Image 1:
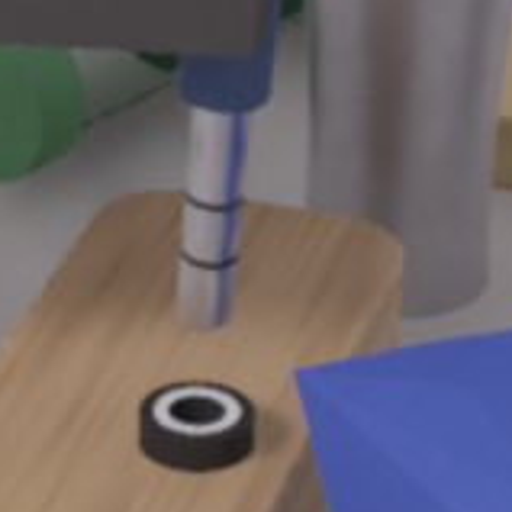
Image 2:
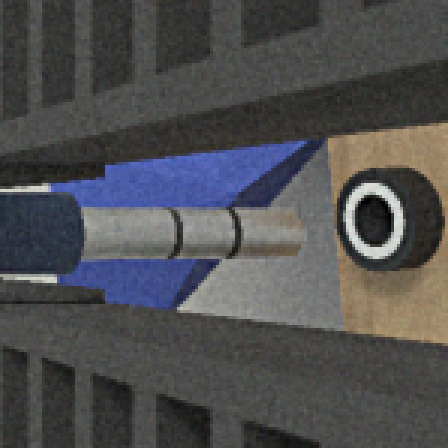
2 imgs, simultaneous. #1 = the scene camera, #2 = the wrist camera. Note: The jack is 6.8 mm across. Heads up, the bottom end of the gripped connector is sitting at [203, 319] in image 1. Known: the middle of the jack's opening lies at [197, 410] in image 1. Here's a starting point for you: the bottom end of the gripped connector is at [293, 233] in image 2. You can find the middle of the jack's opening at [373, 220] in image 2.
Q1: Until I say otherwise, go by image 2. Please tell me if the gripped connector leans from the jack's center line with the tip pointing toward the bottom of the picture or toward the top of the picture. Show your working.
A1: Tip at [293, 233]
30 mm back along its center line: [66, 233]
If it were straight, that would be at [76, 255]
The difference has a component of 22.7 px toward the top of the picture
At about 8.22 px/mm, that's 22.7 / 8.22 = 2.8 mm
Its back end leans asin(2.8 / 30) = 5° that way, so its tip points toward the bottom of the picture
=> Down
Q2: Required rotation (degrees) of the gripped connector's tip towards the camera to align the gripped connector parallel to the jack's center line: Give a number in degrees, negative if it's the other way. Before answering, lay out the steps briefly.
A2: Tip at [293, 233]
30 mm back along its center line: [66, 233]
If it were straight, that would be at [76, 255]
The difference has a component of 9.0 px further from the camera
At about 4.1 px/mm, that's 9.0 / 4.1 = 2.2 mm
Its back end leans asin(2.2 / 30) = 4° that way, so its tip points nearer to the camera
=> -4
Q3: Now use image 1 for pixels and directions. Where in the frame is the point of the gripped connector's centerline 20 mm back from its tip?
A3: [217, 168]
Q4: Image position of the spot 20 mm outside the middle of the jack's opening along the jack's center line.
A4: [200, 254]
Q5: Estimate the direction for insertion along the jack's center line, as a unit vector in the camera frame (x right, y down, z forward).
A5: [-0.01, 0.84, 0.55]
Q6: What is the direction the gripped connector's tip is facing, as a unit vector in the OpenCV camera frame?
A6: [-0.06, 0.77, 0.63]
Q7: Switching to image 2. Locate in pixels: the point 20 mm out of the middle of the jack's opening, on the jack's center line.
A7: [235, 234]
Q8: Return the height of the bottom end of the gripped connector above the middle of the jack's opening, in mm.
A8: 11.5 mm
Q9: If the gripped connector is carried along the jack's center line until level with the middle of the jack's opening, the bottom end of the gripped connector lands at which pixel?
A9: [371, 225]
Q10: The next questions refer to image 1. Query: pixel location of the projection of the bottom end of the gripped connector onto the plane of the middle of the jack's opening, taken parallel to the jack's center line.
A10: [201, 408]
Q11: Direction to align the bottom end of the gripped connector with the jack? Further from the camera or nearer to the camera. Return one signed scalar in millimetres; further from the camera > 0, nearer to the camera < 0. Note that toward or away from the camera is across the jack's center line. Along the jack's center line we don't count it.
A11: -0.6
